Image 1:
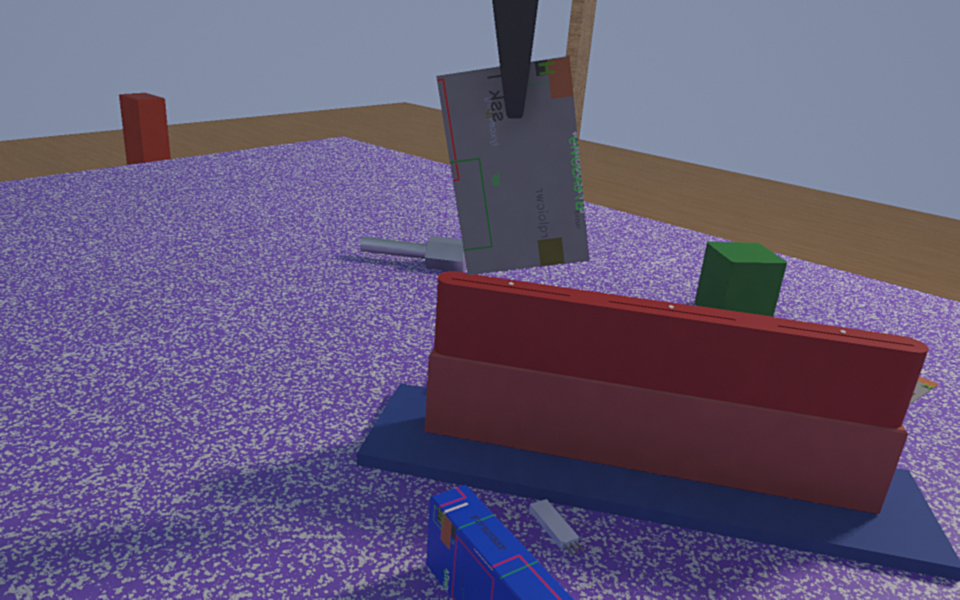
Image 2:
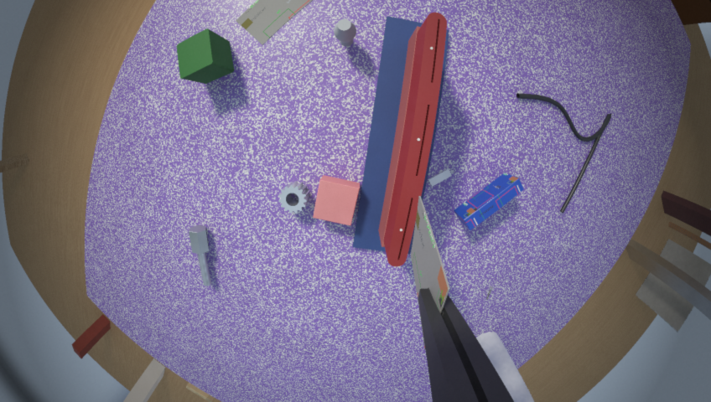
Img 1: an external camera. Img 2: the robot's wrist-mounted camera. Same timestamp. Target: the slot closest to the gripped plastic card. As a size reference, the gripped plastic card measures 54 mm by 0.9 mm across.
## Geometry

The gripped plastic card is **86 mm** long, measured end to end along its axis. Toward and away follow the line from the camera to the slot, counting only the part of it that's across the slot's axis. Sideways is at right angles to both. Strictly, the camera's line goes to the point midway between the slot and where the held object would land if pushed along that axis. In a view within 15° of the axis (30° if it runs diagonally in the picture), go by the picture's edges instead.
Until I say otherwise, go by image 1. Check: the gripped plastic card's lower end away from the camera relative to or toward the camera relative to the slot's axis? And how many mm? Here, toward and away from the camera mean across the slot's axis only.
Toward, 5.0 mm
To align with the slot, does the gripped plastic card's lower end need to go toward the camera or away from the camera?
Away
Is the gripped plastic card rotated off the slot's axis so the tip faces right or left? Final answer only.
Right
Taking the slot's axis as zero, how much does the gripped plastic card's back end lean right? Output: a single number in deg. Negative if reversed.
-13
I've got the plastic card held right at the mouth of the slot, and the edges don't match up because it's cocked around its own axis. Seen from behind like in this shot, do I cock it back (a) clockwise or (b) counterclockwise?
a
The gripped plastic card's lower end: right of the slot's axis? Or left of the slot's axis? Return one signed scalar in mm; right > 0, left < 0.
7.2
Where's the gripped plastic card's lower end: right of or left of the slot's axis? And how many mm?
Right, 7.2 mm
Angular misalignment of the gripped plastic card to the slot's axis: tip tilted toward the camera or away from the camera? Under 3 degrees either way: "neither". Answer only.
neither
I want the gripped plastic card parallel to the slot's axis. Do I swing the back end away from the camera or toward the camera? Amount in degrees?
Toward, 2 degrees
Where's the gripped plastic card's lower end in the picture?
(528, 268)
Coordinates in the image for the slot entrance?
(509, 287)
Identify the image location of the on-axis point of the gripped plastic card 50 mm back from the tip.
(513, 155)
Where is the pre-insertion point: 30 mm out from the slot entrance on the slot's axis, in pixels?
(516, 223)
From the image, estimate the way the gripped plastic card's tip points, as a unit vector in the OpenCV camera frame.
[0.15, 0.93, 0.34]
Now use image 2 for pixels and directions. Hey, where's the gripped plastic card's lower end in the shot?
(415, 227)
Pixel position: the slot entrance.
(405, 230)
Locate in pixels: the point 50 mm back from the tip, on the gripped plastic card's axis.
(426, 274)
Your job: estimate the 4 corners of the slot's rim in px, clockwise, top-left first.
(411, 198), (412, 199), (399, 259), (397, 259)
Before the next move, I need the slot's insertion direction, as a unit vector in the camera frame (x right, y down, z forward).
[0.02, -0.30, 0.95]
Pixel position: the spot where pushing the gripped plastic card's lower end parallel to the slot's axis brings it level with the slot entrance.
(412, 222)
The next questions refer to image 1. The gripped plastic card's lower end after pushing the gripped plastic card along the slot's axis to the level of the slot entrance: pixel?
(525, 292)
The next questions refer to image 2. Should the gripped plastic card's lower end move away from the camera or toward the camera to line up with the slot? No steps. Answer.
Away
